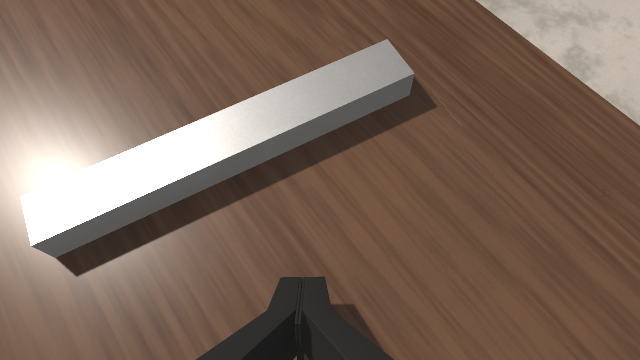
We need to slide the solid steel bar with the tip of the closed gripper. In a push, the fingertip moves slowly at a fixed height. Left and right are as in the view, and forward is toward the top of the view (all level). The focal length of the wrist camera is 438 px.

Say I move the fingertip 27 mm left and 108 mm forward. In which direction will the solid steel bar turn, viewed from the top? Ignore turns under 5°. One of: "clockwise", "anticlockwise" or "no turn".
anticlockwise
